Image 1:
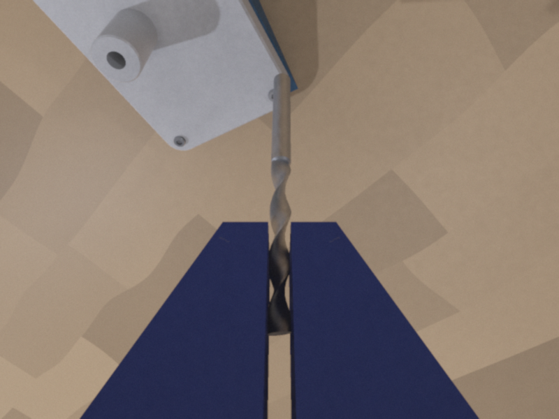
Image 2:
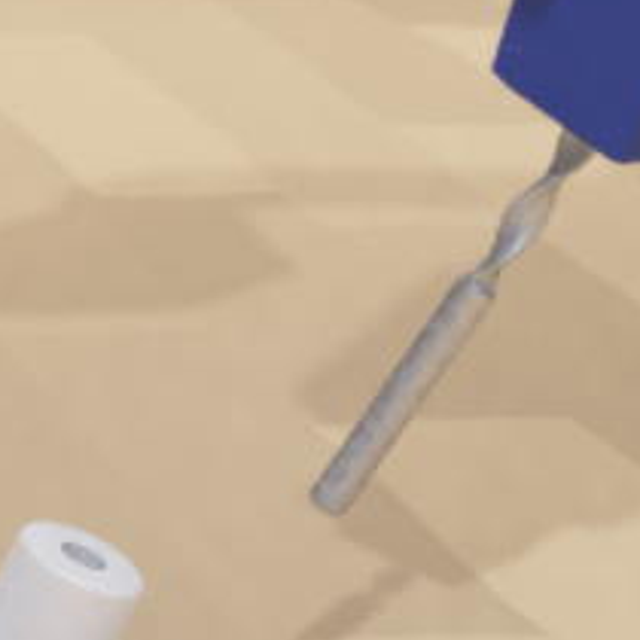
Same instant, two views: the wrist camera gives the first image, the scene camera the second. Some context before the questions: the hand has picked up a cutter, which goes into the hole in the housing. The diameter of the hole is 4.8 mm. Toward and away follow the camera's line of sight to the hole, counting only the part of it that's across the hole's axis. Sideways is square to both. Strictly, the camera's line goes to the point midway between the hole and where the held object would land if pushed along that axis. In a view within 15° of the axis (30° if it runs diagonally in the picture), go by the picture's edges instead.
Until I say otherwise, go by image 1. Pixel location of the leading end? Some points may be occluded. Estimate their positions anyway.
(282, 79)
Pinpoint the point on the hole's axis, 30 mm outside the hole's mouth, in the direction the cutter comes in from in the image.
(70, 128)
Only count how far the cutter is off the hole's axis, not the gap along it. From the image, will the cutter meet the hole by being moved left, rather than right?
Yes
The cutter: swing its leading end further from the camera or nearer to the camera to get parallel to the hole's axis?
further
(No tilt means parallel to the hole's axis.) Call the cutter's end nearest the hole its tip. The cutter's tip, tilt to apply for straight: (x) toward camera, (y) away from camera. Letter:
y
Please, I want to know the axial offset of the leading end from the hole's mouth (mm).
2.9
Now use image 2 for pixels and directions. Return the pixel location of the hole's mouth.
(83, 556)
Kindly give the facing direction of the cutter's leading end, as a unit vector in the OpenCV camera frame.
[-0.54, 0.81, 0.22]
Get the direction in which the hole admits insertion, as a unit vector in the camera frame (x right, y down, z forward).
[-0.43, 0.89, 0.15]
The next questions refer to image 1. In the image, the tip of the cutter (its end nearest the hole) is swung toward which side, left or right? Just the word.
left
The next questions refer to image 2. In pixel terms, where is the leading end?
(325, 505)
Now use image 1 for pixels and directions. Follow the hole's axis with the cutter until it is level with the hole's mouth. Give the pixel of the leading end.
(281, 74)
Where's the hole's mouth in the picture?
(116, 60)
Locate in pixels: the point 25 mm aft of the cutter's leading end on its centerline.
(281, 150)
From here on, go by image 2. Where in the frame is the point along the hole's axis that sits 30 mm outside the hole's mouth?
(223, 275)
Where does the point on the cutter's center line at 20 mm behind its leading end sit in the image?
(431, 352)
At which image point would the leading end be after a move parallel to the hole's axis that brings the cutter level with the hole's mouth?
(313, 528)
